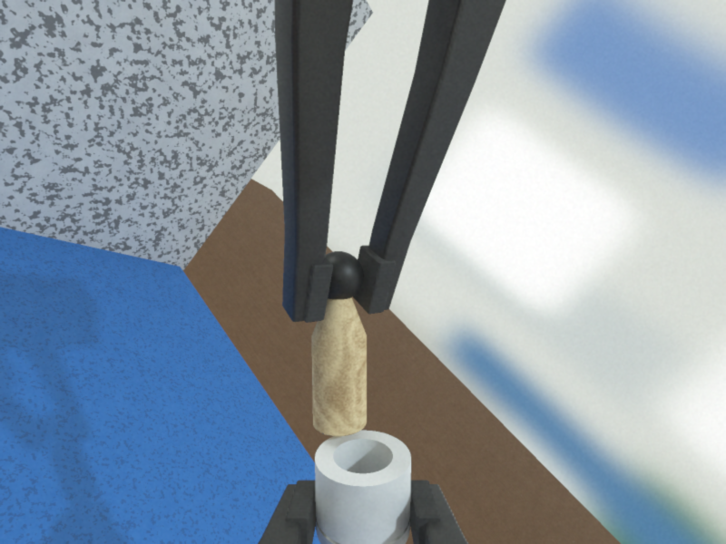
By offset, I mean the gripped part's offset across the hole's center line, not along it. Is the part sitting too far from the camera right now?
Yes
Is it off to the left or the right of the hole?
left
